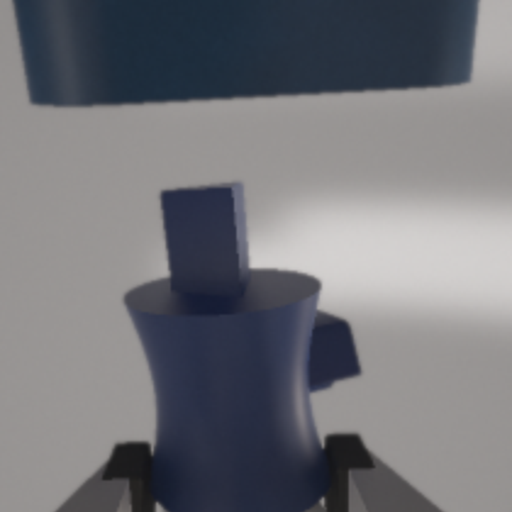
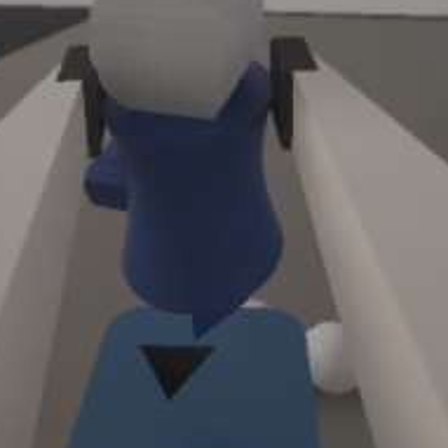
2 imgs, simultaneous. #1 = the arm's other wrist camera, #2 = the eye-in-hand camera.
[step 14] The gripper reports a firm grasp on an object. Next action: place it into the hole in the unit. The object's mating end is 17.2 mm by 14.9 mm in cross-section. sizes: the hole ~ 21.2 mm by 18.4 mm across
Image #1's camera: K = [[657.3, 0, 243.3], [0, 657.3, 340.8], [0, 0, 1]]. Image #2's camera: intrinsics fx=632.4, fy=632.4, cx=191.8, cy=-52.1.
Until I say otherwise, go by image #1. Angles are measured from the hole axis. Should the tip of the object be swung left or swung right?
It should be swung right.

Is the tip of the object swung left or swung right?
It's swung left.

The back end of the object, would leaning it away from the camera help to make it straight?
Yes

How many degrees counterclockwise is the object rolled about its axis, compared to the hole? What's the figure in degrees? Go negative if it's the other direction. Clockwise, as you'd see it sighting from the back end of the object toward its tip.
-16

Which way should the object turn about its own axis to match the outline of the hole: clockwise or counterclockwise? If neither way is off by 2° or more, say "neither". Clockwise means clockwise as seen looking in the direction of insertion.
Counterclockwise

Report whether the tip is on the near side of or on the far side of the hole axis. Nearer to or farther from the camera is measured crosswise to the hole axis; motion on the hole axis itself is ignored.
Near side

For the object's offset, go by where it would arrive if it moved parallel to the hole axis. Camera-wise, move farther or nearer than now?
Farther

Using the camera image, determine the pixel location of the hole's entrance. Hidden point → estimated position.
x=257, y=69

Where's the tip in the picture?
x=211, y=186

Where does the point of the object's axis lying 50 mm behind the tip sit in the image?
x=235, y=432

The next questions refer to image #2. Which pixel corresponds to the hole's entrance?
x=174, y=362

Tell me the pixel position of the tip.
x=209, y=309

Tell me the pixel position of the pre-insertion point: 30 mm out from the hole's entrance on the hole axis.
x=168, y=253

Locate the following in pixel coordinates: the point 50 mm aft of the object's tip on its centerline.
x=191, y=127

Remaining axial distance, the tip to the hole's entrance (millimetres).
19 mm

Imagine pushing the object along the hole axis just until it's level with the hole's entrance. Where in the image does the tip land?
x=212, y=382

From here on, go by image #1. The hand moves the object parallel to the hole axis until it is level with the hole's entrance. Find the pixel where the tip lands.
x=204, y=74

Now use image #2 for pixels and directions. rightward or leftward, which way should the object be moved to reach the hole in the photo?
leftward

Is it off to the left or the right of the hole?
right
